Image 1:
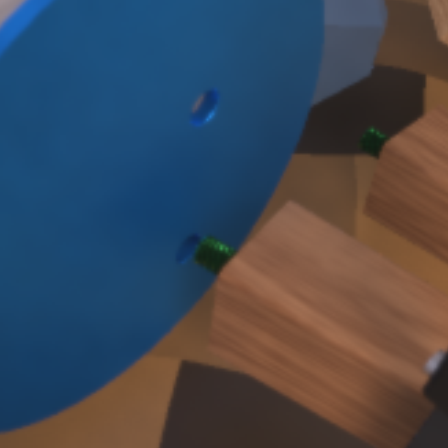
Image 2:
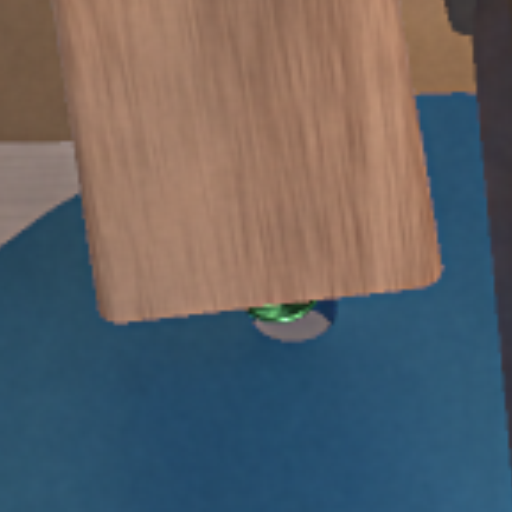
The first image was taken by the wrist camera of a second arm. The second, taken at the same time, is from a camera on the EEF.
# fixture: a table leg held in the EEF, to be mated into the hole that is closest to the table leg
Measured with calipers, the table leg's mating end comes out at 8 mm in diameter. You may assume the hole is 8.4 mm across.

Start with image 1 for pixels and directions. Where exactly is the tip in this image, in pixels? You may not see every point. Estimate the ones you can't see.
(202, 248)
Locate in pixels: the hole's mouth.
(187, 248)
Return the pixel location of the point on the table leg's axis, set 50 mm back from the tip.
(388, 358)
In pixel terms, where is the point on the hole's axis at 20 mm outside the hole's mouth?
(250, 295)
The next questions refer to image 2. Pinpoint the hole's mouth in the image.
(292, 307)
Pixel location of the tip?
(280, 295)
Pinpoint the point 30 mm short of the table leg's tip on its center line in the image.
(241, 48)
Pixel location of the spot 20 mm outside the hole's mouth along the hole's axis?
(294, 147)
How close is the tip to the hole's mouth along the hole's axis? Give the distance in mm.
3.4 mm
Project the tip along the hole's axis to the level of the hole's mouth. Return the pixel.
(279, 321)
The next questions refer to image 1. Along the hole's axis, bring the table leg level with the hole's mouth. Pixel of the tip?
(192, 241)
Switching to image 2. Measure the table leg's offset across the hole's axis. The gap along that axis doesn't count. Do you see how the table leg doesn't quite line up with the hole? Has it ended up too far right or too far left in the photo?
It's ended up too far left.
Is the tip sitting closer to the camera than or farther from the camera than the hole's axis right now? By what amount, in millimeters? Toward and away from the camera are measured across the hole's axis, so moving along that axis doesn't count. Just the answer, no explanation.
Closer, 1.9 mm
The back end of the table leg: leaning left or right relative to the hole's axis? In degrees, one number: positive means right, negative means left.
-7
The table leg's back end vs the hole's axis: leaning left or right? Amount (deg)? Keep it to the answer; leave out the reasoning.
Left, 7°
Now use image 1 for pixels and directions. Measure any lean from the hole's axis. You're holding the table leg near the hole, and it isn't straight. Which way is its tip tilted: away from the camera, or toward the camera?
toward
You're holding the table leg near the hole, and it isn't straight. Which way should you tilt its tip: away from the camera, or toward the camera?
away
